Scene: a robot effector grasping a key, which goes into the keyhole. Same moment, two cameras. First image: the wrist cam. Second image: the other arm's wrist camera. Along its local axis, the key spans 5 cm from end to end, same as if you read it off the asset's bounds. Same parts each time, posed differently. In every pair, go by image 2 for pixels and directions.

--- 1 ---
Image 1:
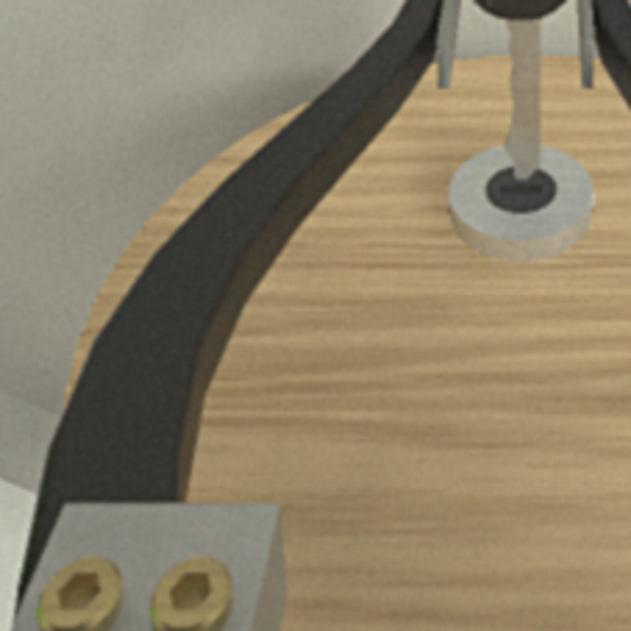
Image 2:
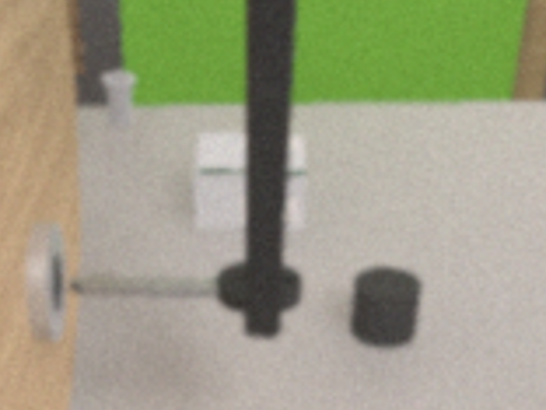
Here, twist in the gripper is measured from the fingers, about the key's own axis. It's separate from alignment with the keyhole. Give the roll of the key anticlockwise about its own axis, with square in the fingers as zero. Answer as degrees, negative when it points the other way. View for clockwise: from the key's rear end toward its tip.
0

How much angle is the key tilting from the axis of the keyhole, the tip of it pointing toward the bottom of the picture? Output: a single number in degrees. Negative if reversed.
0

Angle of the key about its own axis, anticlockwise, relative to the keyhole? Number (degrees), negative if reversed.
0
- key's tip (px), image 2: [70, 283]
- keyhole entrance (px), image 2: [57, 282]

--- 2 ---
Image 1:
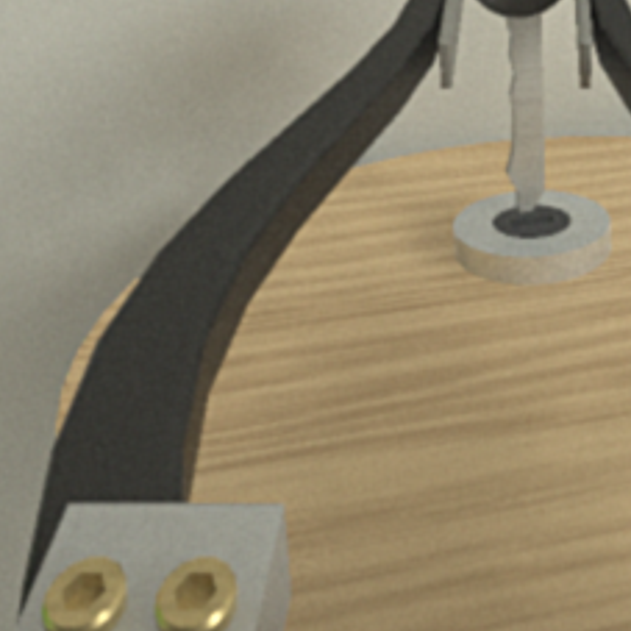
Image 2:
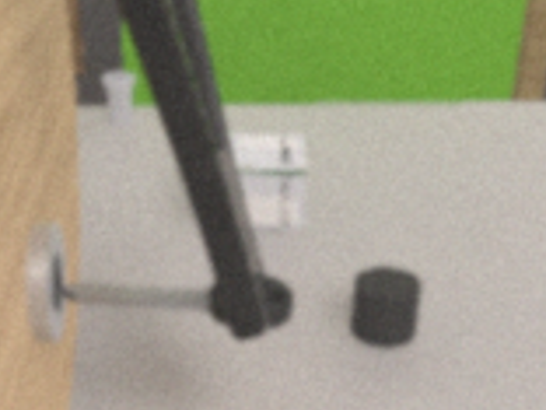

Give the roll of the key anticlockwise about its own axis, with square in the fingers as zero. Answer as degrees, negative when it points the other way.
17

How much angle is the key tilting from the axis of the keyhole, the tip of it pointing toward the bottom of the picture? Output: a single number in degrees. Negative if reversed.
-2

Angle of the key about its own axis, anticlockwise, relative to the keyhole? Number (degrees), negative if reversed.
3
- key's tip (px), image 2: [63, 290]
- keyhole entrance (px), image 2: [57, 282]

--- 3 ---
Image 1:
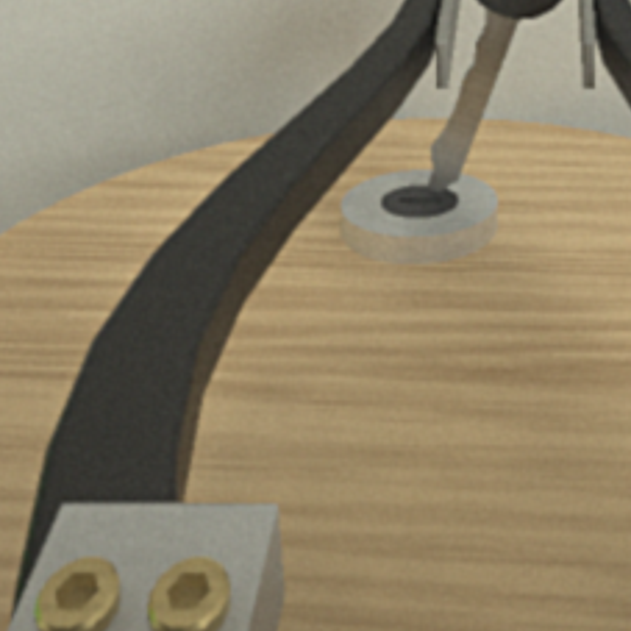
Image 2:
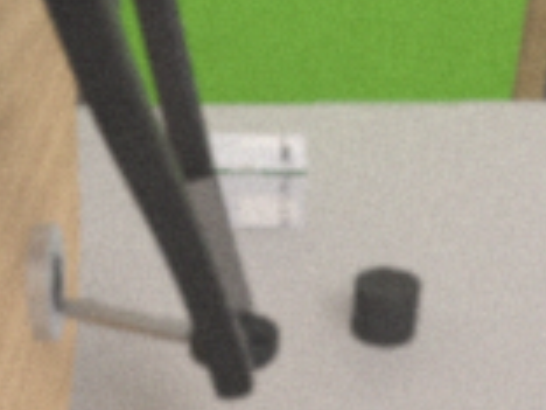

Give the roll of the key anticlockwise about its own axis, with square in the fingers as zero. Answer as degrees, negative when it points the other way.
1

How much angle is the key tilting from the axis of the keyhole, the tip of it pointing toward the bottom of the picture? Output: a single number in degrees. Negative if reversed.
-10

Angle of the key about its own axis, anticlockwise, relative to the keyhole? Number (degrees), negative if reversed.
3
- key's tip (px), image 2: [60, 303]
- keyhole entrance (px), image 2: [57, 282]

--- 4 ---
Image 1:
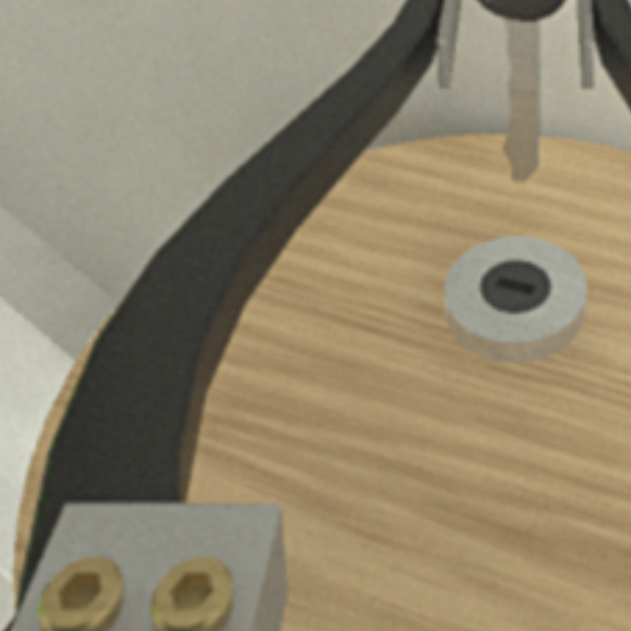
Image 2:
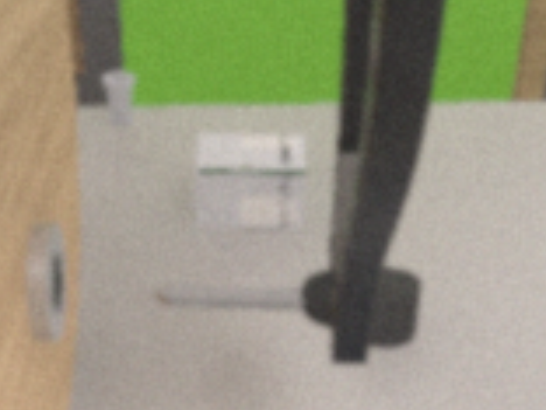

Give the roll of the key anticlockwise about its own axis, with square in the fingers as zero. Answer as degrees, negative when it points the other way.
-14

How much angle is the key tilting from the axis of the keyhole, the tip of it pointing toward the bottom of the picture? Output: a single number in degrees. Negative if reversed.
-1

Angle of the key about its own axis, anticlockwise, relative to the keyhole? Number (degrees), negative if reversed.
6
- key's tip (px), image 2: [156, 292]
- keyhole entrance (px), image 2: [57, 282]

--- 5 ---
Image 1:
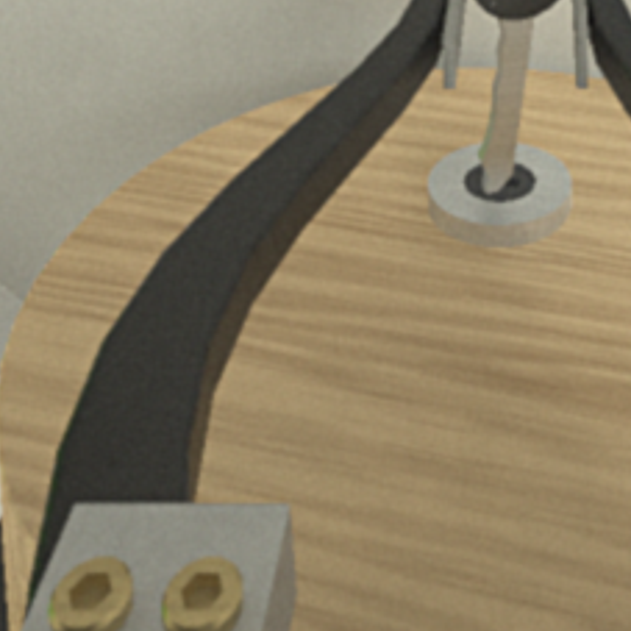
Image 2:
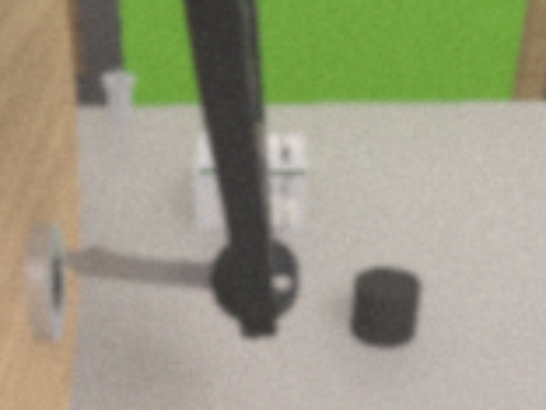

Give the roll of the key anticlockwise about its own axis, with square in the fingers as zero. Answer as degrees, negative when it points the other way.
27

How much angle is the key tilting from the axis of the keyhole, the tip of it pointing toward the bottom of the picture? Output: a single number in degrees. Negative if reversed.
-6

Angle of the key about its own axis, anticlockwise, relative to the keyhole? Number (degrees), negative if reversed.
41
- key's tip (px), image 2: [65, 256]
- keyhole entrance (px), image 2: [57, 282]

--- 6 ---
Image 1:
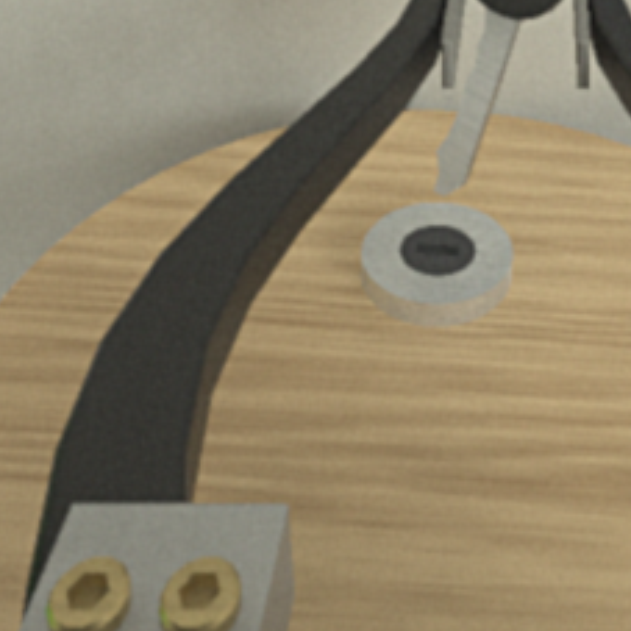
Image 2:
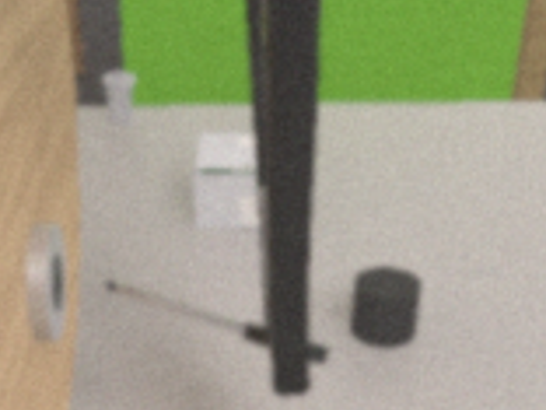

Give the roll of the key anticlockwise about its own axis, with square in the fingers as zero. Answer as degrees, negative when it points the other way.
-25

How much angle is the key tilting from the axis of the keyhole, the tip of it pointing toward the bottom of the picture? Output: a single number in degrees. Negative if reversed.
-17

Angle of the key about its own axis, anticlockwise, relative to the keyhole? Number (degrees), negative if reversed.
-27
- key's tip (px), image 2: [107, 284]
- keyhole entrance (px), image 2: [57, 282]
